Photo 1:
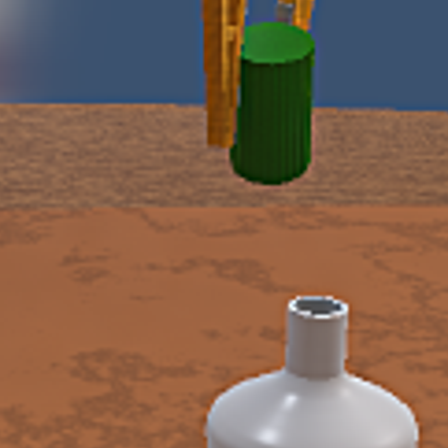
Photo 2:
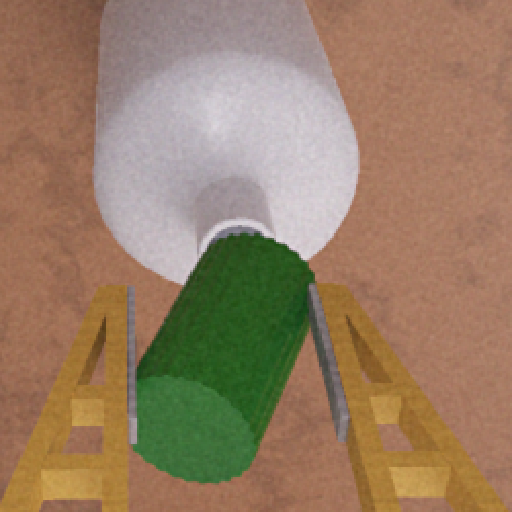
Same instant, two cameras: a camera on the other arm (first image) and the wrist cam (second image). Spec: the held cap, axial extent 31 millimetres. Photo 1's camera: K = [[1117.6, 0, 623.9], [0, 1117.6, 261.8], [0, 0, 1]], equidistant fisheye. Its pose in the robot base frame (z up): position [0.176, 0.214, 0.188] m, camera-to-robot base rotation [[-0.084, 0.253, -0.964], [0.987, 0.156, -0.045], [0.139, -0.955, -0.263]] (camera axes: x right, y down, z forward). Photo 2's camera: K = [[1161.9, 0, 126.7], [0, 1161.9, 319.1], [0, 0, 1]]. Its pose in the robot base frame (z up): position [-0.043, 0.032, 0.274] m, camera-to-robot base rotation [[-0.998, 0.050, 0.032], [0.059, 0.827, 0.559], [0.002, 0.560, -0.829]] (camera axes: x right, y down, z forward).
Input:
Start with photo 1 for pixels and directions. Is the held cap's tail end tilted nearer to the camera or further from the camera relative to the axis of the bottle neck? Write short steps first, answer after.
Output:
If it were straight, the held cap would be seen about 78° from end-on
It's seen about 55° from end-on
Its tail end leans 78 - 55 = 23° nearer to the camera, so its leading end points further from the camera
Answer: nearer
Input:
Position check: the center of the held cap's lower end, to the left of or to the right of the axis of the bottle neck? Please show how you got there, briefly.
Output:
Leading end at (270,161), bottle neck at (318,306)
Gap along the axis ≈ 31.9 mm
Pushed straight on, it lands at (262,295)
Its miss has a component of 55.7 px to the left
Scale that way ≈ 4.27 px/mm
Offset = 55.7 / 4.27 = 13.0 mm
Answer: left
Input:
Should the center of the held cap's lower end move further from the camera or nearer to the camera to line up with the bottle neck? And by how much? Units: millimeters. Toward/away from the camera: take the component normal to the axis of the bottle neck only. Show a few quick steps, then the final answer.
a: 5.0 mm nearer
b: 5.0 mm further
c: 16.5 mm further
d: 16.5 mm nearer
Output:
Photo 1: leading end at (270,161), bottle neck at (318,306)
Photo 2: leading end at (257,285), bottle neck at (238,255)
Let g be the gap along the axis, d the offset away from photo 1's camera, and s the offset to the right in photo 1
s ≈ -13.0 mm
In photo 1 it looks 31.7 mm out along the axis: 0.94 g + 0.33 d + 0.01 s = 31.7
In photo 2 it looks 2.0 mm across the axis (right is positive): 0.97 d + 0.22 s = 2.0
Solving: g = 32.1 mm, d = 5.0 mm
Answer: a
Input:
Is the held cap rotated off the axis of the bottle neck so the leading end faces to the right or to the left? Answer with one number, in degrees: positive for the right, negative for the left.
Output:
3
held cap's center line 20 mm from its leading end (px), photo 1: (271,85)
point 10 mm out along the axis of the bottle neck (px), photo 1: (320,264)
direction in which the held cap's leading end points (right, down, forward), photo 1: [-0.19, 0.77, 0.61]
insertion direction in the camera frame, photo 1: [-0.14, 0.95, 0.26]
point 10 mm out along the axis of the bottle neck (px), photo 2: (243,286)
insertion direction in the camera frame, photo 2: [0.00, -0.56, 0.83]
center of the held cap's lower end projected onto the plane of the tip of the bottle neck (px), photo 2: (239,182)
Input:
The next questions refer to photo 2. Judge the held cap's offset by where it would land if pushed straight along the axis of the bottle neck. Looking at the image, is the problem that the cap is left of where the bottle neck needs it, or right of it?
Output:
It's right of it.
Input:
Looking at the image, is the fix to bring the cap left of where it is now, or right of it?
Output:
The fix is to bring it left.
